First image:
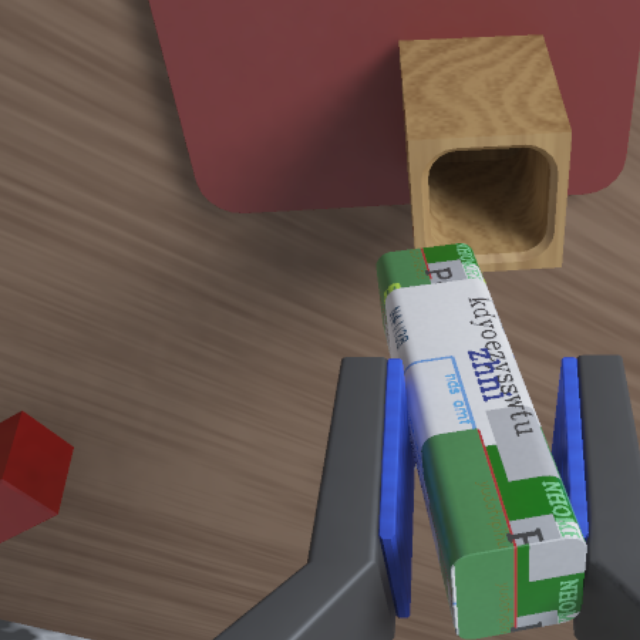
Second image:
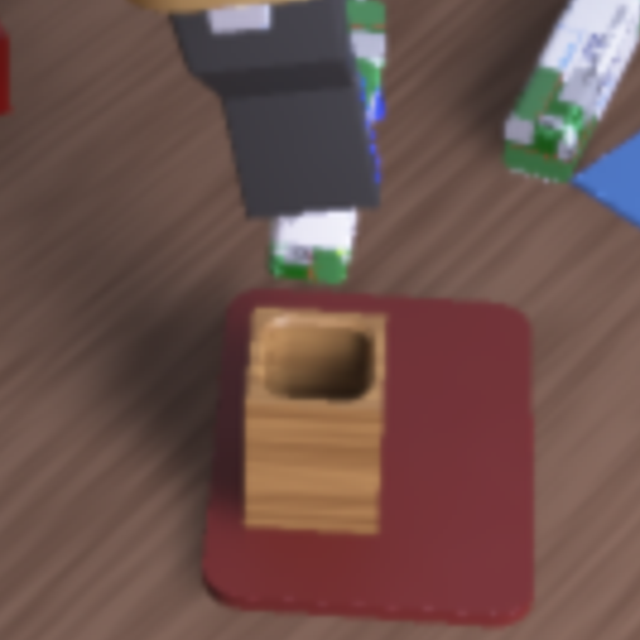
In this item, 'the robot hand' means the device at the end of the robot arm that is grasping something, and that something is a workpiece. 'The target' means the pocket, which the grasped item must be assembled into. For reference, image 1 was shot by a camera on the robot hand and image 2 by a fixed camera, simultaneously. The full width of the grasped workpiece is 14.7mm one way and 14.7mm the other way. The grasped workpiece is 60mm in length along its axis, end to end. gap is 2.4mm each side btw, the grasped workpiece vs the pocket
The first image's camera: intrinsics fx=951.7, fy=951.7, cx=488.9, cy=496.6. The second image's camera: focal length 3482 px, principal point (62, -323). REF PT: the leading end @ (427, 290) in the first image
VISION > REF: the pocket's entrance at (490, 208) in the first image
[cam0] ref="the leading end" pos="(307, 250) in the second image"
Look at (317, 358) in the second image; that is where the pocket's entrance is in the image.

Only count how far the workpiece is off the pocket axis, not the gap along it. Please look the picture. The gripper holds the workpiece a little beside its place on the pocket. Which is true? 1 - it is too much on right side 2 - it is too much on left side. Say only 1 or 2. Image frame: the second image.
2

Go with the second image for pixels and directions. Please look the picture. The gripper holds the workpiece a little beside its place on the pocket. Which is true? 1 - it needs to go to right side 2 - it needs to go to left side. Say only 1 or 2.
1

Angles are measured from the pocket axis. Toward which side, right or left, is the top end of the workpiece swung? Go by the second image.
right

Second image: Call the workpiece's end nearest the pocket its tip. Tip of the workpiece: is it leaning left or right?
Left.

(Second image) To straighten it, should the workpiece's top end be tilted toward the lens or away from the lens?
Away from the lens, 6 degrees.

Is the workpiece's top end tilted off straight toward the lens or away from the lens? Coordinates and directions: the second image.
Toward the lens, 6 degrees.

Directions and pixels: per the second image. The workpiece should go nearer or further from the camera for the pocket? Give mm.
Nearer, 11.3 mm.
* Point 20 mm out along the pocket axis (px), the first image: (503, 285)
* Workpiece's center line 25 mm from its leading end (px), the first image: (458, 391)
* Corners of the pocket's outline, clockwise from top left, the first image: (427, 156), (552, 149), (546, 254), (432, 261)
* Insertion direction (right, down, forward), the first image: [-0.10, -0.77, 0.63]
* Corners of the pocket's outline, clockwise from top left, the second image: (268, 318), (371, 324), (367, 398), (262, 392)
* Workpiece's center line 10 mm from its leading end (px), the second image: (313, 214)
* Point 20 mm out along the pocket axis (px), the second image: (319, 278)
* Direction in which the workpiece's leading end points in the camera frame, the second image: [-0.06, 0.76, 0.64]
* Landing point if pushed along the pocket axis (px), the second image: (305, 315)
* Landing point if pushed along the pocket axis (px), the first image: (421, 226)
